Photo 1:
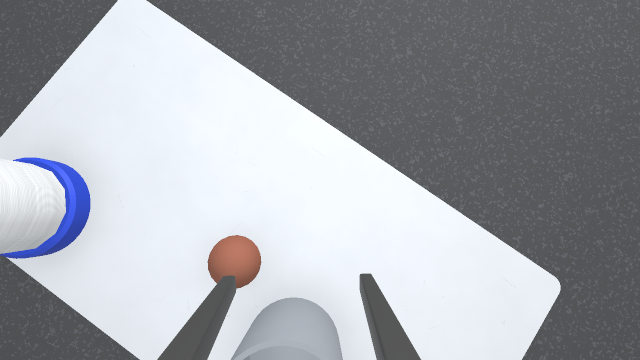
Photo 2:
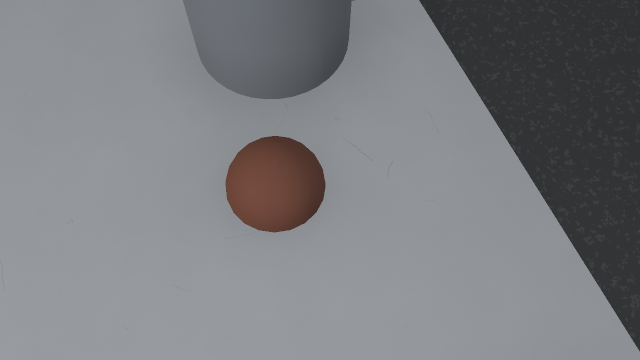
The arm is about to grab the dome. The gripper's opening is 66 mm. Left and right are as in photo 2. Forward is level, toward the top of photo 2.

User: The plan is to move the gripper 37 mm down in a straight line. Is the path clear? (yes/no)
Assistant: yes
